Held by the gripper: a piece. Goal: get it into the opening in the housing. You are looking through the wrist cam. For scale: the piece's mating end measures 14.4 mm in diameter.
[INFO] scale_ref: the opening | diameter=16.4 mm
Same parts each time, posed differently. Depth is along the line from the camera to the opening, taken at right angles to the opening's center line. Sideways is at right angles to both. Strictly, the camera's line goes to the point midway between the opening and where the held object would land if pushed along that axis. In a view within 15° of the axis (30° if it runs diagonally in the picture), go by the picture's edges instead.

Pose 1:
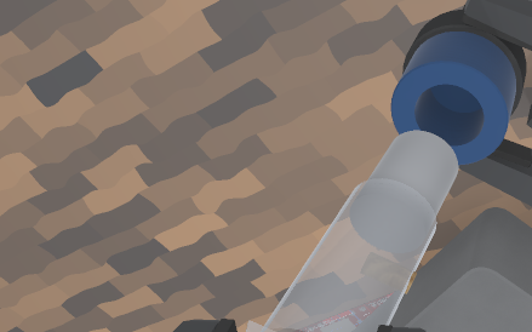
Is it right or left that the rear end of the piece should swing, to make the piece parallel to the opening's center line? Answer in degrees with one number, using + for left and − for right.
-5
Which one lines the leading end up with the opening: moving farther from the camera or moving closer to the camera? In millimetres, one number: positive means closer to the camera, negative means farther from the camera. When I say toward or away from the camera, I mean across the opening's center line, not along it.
-4.7
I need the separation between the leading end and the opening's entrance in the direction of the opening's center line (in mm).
27.3

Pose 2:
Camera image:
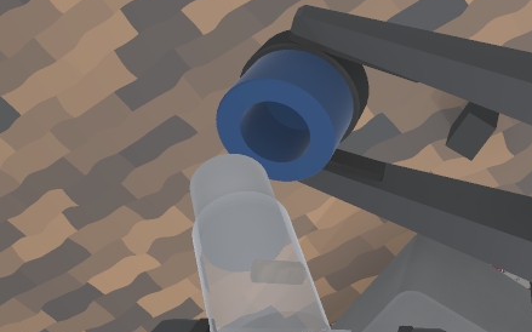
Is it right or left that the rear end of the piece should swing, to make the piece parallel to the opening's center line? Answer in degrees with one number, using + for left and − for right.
23
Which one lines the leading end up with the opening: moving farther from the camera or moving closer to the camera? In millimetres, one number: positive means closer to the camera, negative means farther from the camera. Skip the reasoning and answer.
-5.2
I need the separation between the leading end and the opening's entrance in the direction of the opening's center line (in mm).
31.4

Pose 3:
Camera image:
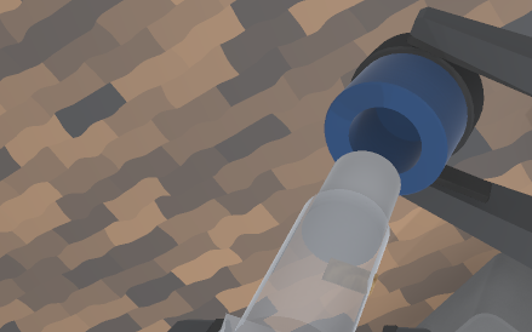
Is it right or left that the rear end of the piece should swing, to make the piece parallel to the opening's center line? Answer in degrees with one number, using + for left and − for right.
7
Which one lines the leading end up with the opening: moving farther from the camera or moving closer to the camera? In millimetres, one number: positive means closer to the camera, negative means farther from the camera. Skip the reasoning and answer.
2.6
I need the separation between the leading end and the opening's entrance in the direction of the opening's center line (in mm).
11.7

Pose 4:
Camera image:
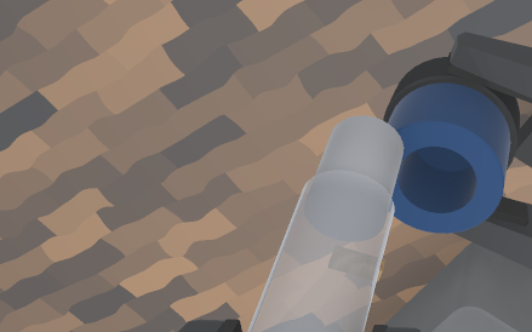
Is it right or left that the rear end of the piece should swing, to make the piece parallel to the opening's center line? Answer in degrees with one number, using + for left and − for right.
4
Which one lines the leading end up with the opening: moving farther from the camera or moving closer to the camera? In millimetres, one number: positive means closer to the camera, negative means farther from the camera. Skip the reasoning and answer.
-4.1
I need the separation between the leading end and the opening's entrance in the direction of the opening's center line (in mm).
1.5

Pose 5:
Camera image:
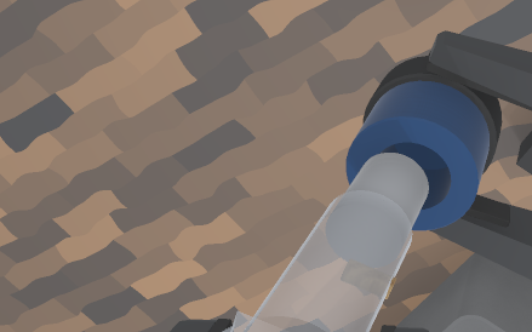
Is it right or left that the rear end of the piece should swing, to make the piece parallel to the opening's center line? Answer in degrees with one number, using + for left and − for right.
-3
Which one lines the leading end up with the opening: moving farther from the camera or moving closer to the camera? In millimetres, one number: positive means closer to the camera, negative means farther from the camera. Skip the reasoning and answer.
1.7
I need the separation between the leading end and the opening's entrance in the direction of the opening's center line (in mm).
1.3

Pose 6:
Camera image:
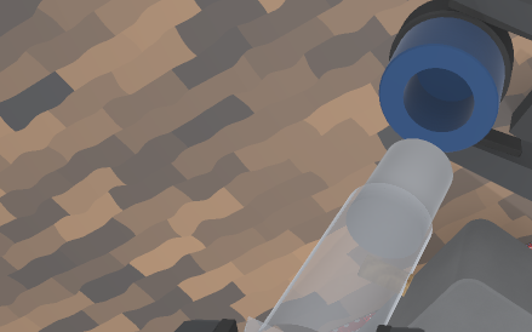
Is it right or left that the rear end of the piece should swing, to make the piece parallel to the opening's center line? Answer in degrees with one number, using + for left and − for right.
-7
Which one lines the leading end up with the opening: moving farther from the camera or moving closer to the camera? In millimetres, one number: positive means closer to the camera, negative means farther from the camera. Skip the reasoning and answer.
2.3
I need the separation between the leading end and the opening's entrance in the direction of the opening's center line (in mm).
26.2

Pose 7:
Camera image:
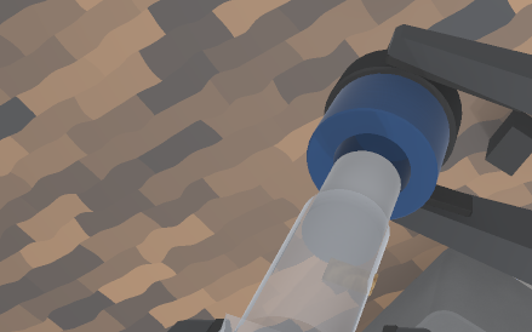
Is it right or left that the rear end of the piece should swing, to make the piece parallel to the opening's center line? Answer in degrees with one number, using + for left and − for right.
0
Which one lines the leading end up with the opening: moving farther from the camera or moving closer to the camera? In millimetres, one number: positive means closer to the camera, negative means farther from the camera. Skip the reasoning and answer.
0.0
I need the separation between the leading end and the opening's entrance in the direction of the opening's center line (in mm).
5.0

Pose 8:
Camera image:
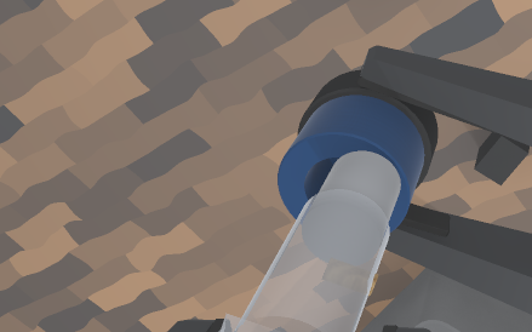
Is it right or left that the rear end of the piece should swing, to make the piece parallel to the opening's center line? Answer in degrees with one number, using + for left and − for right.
0
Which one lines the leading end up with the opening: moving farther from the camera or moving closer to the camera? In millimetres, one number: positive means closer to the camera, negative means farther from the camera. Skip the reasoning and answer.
-5.9
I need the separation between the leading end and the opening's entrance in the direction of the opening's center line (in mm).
1.4
